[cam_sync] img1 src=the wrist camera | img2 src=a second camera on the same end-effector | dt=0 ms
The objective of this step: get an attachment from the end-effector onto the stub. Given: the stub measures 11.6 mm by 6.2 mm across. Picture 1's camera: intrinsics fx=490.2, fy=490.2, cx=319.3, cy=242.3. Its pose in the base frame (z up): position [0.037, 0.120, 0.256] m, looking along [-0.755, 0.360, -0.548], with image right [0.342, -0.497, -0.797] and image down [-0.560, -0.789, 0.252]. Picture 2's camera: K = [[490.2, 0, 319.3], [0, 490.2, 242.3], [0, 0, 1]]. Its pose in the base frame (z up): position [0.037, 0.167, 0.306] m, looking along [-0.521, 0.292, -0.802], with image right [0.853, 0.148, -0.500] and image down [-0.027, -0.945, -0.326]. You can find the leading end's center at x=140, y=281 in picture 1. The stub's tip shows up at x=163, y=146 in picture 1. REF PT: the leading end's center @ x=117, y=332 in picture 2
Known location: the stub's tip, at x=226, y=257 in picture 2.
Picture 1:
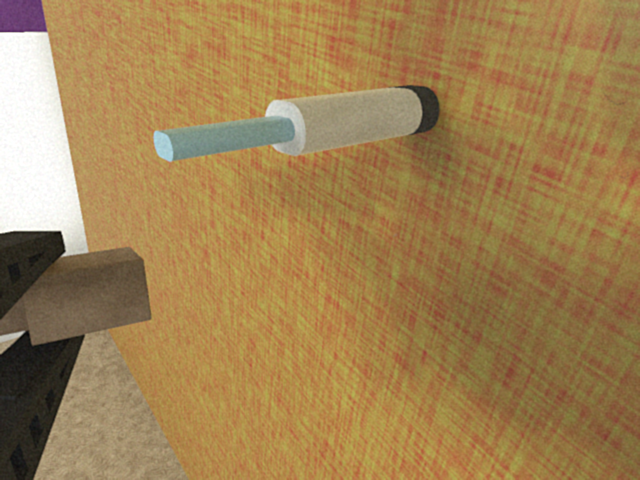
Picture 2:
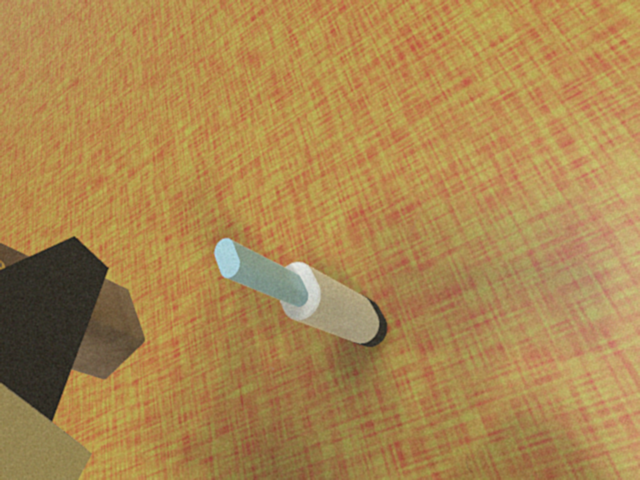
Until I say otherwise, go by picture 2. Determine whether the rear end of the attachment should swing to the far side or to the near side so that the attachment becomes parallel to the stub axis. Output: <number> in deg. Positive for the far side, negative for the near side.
-3.2
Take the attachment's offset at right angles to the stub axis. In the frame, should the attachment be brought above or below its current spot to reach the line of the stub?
Above
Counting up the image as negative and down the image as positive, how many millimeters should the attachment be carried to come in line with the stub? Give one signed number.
-25 mm
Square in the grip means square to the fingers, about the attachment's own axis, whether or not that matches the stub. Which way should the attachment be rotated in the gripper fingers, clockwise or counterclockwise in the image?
Clockwise
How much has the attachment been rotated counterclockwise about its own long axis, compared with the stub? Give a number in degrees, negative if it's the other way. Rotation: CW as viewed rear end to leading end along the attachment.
+11.7
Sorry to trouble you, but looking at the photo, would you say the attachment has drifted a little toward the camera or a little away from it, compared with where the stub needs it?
away
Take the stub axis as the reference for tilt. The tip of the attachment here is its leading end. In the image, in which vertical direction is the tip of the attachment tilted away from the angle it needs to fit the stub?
Down
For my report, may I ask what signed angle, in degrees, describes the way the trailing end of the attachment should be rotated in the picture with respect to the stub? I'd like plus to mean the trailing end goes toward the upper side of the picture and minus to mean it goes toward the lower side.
-8.0°
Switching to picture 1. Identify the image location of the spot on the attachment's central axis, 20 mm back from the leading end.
x=40, y=298
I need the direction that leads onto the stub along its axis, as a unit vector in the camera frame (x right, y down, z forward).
[0.80, -0.25, 0.55]
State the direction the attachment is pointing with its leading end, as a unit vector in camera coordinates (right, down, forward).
[0.87, -0.15, 0.47]
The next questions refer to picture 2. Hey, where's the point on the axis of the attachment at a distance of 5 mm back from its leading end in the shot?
x=99, y=325
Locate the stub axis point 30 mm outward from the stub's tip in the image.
x=131, y=213
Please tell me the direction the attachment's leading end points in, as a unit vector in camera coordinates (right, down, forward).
[0.50, 0.46, 0.74]
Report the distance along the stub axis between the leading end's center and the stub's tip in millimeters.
12 mm
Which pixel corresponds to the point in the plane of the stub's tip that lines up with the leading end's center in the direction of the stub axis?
x=156, y=340
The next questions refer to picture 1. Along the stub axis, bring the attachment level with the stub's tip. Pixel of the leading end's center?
x=190, y=266
